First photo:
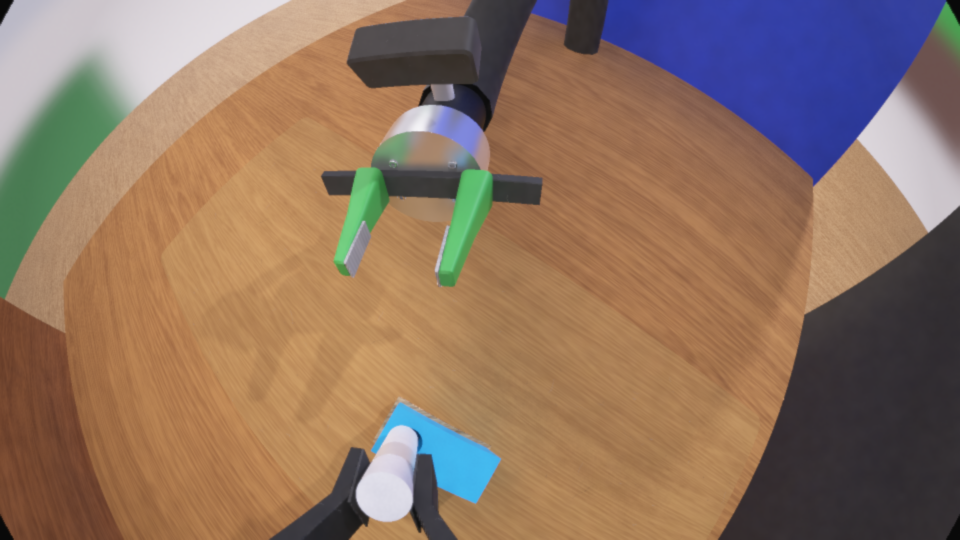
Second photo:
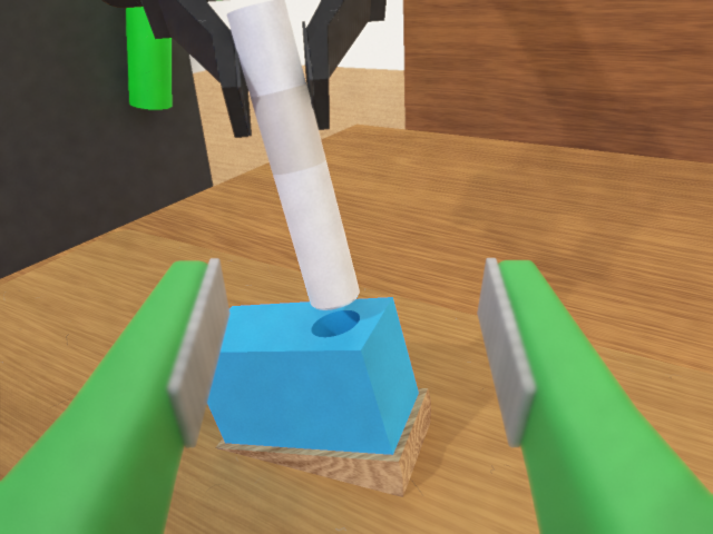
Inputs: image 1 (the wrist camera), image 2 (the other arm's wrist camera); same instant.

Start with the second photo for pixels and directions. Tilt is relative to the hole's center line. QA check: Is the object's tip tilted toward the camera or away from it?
The tip is tilted 3° toward the camera.
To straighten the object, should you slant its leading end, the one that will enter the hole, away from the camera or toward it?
away
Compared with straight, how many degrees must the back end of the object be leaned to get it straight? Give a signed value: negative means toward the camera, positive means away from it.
-3°
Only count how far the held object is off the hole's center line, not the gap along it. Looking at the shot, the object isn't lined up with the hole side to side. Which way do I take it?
Left
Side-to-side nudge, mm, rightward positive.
-2.4 mm
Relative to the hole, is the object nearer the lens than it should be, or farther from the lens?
Nearer
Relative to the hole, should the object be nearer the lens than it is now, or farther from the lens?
Farther
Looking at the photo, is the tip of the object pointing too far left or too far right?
It's pointing too far left.
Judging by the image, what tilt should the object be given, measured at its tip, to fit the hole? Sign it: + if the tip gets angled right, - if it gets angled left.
2°
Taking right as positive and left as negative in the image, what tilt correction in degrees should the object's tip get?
2°
